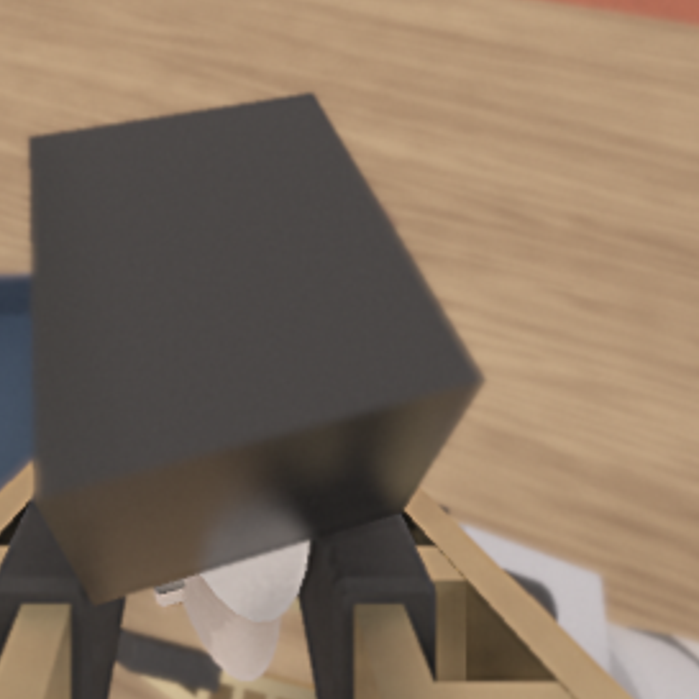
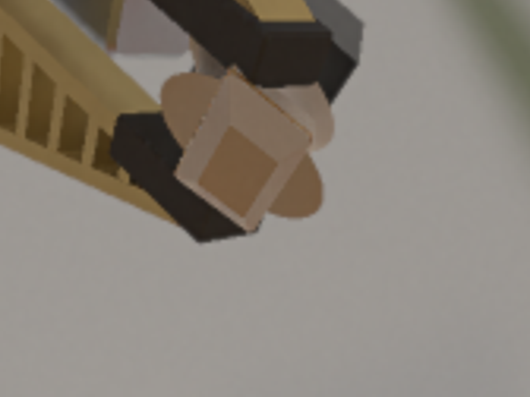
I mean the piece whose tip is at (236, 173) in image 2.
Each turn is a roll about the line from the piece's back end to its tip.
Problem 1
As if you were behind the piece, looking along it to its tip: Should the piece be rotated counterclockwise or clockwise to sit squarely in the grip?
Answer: clockwise

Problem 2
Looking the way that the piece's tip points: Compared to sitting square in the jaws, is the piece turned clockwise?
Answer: no

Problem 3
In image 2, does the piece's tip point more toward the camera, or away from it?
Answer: toward

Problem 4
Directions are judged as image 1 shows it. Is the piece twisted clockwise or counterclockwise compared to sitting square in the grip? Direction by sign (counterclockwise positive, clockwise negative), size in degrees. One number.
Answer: 14
